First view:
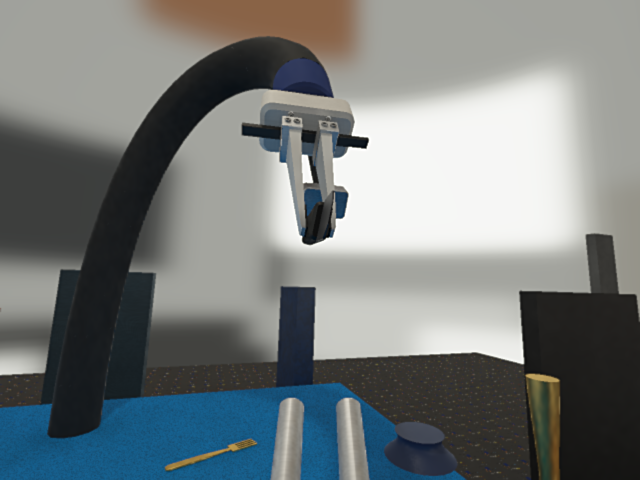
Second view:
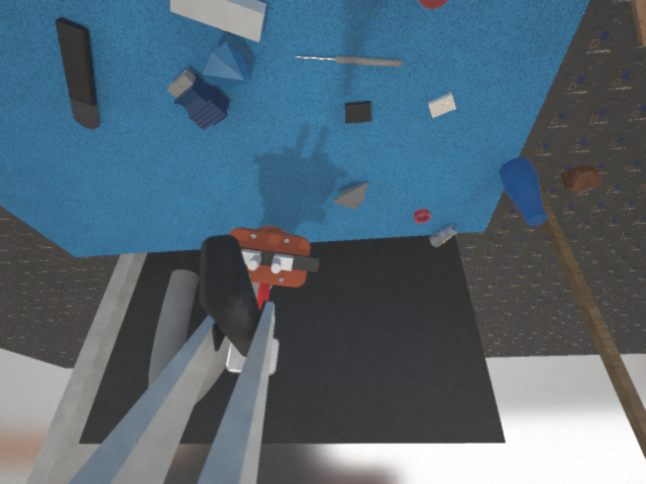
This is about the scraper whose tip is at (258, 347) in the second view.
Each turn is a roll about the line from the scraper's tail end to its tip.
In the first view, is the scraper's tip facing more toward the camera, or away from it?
Toward

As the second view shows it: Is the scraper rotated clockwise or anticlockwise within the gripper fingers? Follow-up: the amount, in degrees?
Anticlockwise, 9°

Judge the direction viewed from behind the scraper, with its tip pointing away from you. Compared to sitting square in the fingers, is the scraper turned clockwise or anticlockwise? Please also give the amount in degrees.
Anticlockwise, 9°

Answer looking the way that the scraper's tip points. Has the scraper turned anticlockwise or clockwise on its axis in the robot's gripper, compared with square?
Anticlockwise

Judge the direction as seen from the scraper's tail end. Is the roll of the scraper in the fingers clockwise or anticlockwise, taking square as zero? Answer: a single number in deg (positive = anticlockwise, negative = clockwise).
+9
